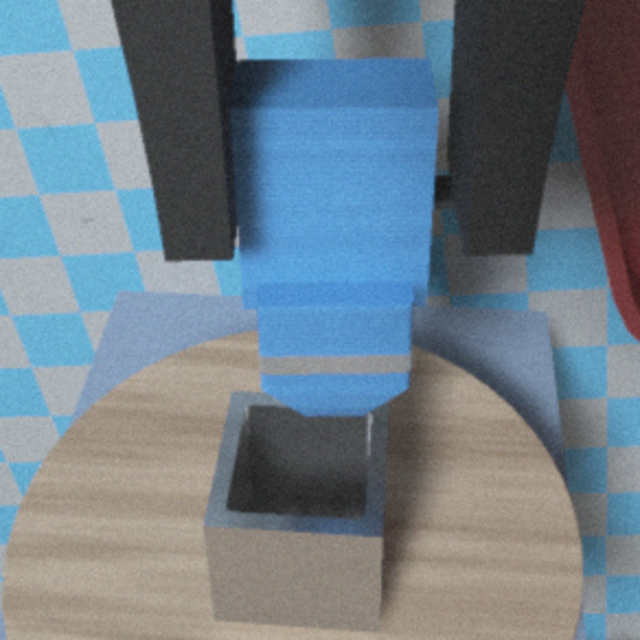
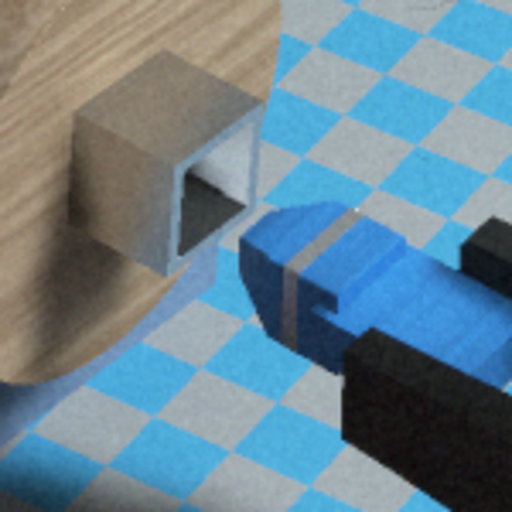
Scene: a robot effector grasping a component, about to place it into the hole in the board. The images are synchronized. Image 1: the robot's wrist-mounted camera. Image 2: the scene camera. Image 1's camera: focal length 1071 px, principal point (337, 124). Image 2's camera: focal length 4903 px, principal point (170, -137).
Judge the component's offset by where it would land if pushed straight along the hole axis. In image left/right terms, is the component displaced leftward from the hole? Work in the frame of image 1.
No

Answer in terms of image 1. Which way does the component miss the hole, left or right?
right

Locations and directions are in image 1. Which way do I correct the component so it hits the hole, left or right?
left

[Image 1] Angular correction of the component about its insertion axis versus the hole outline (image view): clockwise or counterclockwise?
clockwise

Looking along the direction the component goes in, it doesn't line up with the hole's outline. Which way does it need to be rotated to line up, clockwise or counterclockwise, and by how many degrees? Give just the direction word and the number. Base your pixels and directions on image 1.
clockwise 6

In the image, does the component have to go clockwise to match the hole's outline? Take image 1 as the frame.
Yes.

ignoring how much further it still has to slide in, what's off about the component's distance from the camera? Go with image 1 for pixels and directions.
it's too far
